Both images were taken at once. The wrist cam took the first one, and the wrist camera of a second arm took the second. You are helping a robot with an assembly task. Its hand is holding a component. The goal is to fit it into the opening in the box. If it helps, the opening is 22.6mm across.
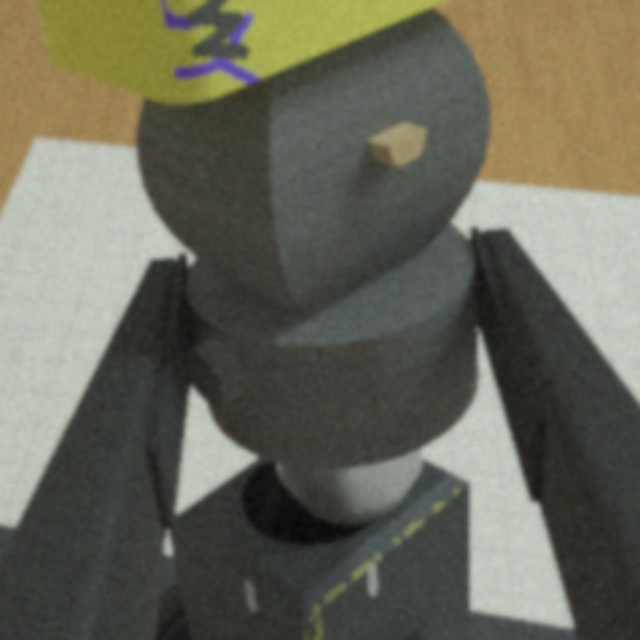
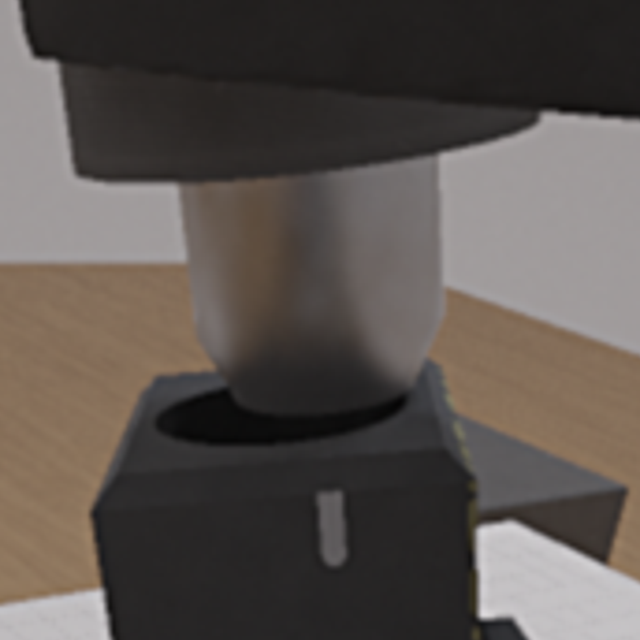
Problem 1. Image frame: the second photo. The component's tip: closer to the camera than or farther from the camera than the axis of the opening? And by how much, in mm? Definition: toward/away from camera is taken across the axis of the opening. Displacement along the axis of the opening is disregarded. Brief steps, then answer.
The second photo: tip at (325, 388), opening at (280, 409)
The first photo: tip at (352, 486), opening at (313, 492)
Let g be the gap along the axis, d the offset away from the second photo's camera, and s the offset to the right in the second photo
s ≈ 4.2 mm
In the second photo it looks 1.5 mm out along the axis: 0.97 g + 0.25 d = 1.5
In the first photo it looks 6.2 mm across the axis (right is positive): 0.73 d + 0.69 s = 6.2
Solving: g = 0.4 mm, d = 4.5 mm
Answer: Farther, 4.5 mm
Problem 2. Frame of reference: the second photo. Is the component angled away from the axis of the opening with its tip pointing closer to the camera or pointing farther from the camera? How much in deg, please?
Farther, 1°
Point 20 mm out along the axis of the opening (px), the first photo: (301, 389)
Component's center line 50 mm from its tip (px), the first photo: (320, 195)
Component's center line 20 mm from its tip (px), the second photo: (305, 151)
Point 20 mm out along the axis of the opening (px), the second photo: (259, 165)
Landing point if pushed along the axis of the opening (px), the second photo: (325, 391)
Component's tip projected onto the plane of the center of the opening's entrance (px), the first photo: (352, 488)
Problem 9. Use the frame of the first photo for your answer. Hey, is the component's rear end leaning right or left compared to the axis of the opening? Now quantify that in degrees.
Left, 1°
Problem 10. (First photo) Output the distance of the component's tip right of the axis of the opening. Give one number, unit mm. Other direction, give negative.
6.2
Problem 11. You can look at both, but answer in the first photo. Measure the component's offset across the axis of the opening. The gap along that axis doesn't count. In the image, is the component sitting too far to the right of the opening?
Yes
